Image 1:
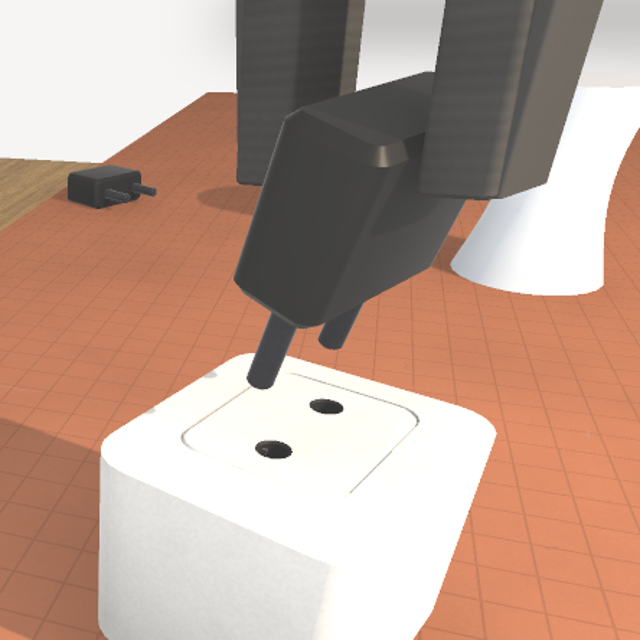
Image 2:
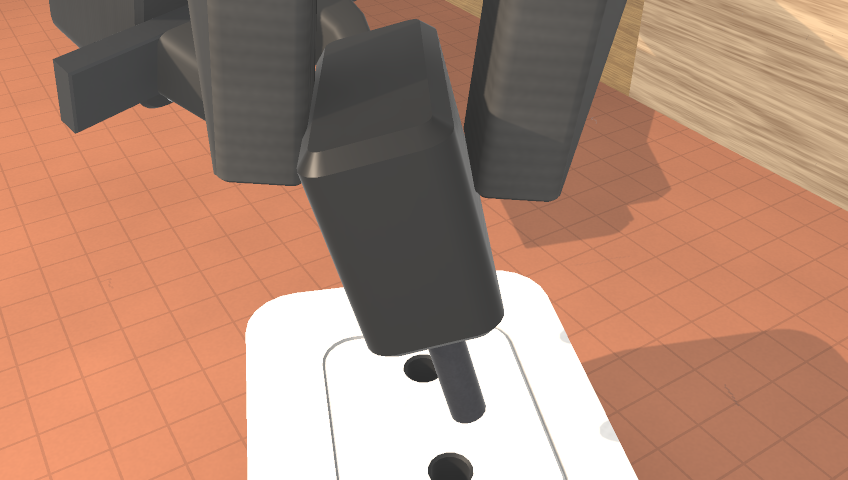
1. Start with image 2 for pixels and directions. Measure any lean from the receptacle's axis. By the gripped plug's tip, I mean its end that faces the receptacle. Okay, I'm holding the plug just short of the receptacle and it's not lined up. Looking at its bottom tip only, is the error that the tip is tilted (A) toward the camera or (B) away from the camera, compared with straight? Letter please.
A
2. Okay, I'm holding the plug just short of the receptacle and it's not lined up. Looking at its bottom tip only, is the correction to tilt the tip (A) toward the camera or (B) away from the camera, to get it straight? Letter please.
B
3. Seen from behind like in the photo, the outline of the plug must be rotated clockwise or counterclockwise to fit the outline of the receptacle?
counterclockwise
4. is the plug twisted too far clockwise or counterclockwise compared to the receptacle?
clockwise
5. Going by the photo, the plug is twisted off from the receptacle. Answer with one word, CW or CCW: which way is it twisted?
CW
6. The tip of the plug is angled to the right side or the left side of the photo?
It is angled to the right side.
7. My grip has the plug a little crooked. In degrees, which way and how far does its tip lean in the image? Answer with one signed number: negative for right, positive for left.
-15°
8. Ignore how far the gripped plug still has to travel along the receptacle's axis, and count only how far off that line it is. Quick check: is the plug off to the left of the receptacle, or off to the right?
It's off to the right.
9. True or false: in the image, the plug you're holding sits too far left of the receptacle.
False
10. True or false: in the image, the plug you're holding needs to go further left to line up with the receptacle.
True
